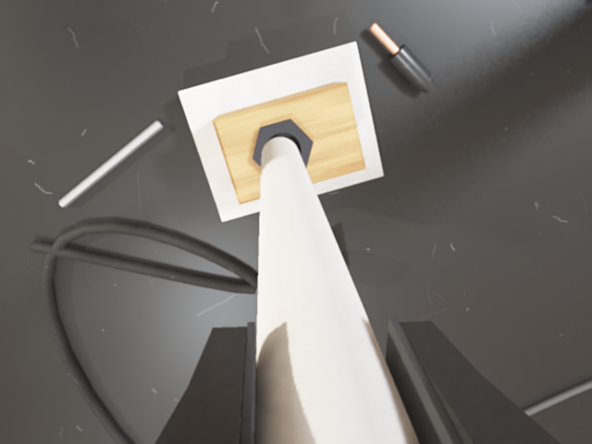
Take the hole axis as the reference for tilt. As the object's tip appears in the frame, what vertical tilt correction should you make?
Tip tilted down
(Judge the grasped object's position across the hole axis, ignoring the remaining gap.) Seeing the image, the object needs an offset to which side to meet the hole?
The right
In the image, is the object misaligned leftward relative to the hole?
Yes
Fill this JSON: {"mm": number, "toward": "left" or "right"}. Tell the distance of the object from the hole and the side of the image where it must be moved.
{"mm": 3.0, "toward": "right"}
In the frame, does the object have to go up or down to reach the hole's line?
It has to go down in the frame.
